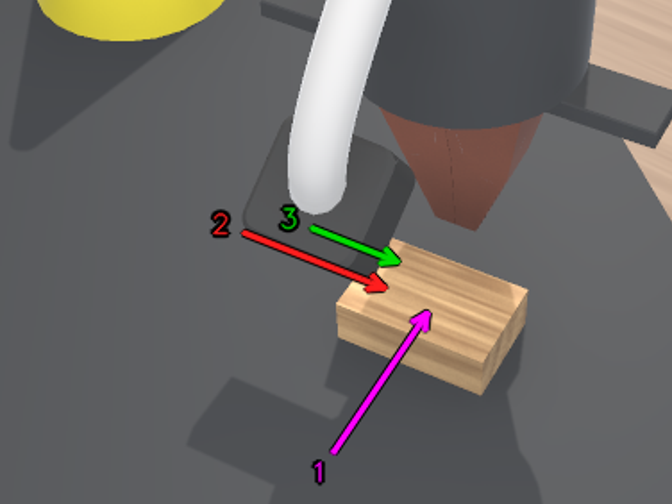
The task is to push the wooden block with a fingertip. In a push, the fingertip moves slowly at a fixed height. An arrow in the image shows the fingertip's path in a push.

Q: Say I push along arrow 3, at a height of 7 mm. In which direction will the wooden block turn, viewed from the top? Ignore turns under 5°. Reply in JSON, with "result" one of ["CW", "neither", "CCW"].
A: {"result": "CW"}
